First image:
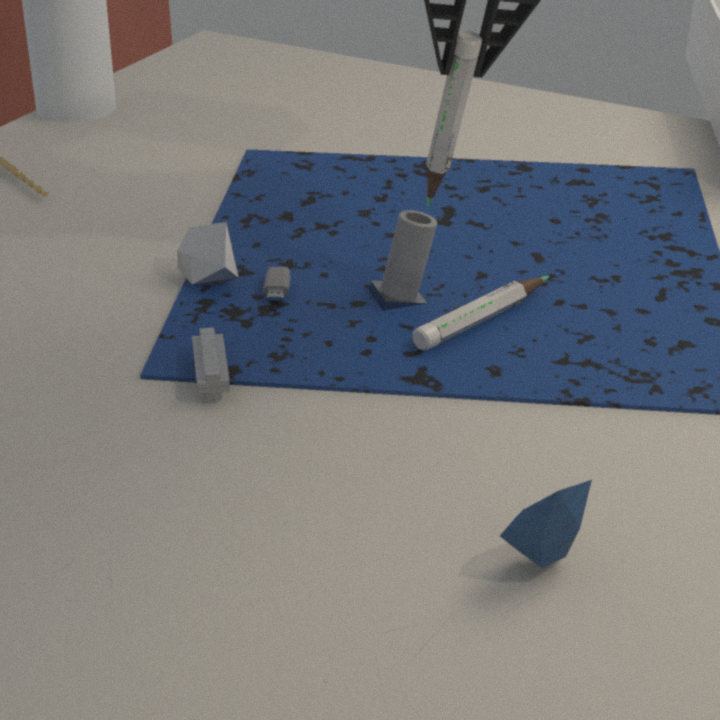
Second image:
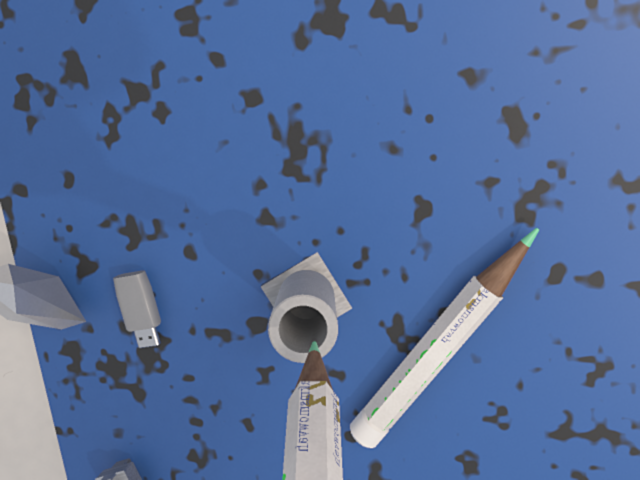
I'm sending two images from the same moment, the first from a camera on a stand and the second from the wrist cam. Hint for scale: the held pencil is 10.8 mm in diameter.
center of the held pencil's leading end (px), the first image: [428, 205]
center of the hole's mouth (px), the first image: [418, 218]
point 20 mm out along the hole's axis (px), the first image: [429, 178]
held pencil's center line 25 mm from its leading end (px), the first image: [439, 161]
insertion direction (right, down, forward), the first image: [-0.22, 0.86, 0.46]
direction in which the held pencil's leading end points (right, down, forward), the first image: [-0.15, 0.71, 0.69]
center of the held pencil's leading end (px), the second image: [314, 343]
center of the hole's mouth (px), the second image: [303, 329]
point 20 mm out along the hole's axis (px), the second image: [300, 352]
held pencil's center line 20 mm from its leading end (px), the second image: [313, 393]
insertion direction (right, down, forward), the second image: [0.00, -0.12, 0.99]
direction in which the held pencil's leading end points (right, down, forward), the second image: [0.00, -0.38, 0.92]
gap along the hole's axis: 7.6 mm
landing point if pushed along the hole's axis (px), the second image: [314, 335]
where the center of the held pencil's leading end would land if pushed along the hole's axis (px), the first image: [424, 220]
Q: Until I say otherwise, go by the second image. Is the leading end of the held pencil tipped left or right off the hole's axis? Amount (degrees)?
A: 1° left
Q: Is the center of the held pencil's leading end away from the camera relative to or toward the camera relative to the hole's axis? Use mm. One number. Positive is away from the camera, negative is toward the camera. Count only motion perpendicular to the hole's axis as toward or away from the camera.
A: 1.3
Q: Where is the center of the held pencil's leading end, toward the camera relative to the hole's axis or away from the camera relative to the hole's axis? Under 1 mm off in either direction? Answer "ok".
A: away
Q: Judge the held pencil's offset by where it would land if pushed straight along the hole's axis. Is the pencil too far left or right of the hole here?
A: right
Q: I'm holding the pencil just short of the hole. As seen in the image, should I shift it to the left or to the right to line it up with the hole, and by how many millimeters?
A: To the left, 3.1 mm
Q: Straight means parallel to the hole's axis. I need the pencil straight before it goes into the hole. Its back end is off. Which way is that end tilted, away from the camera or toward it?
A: Away from the camera.
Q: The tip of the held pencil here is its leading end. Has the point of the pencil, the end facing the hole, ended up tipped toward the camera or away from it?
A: Toward the camera
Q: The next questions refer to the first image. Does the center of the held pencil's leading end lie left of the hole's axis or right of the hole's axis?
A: right
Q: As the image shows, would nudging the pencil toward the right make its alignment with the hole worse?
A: Yes
